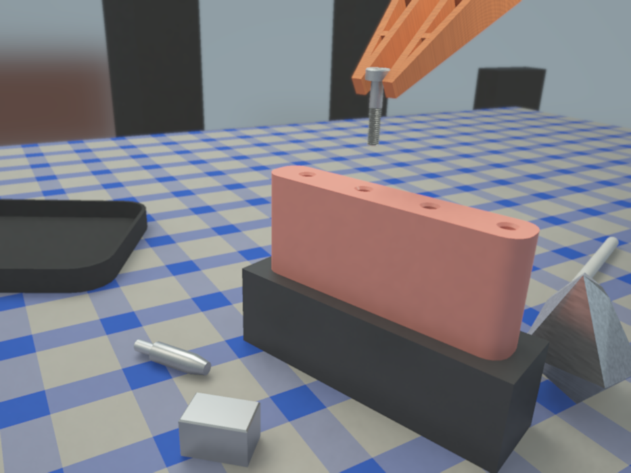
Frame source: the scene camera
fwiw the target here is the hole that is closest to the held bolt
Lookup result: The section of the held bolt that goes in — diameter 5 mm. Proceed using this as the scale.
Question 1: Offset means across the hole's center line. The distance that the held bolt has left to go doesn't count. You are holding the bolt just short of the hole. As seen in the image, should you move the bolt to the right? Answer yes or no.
No
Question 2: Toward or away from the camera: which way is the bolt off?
Away from the camera
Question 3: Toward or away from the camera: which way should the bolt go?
Toward the camera
